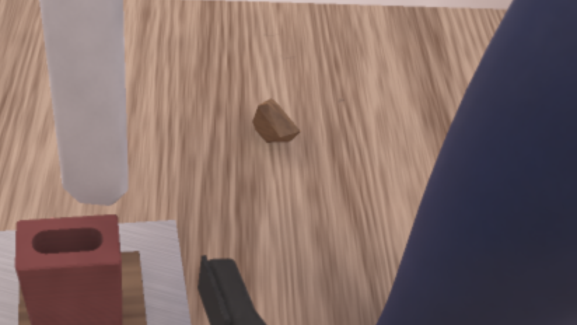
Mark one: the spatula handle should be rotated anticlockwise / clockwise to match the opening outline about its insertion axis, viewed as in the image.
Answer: anticlockwise
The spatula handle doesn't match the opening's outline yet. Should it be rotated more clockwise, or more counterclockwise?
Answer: It should be rotated more counterclockwise.
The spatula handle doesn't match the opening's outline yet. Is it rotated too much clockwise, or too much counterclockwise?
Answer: It's rotated too much clockwise.
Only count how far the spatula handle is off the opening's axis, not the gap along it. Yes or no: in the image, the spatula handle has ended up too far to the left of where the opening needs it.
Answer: No
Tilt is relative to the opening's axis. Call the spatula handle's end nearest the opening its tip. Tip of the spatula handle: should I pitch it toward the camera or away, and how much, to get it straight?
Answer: Away, 11.3°
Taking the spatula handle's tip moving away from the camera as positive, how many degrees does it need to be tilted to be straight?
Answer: 11.3°
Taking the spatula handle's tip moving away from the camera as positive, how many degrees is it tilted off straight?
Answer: -11.3°
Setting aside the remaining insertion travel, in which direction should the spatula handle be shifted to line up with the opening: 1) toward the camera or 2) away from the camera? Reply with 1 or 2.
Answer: 1
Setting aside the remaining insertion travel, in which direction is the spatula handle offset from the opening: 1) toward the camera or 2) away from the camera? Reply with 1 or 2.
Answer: 2
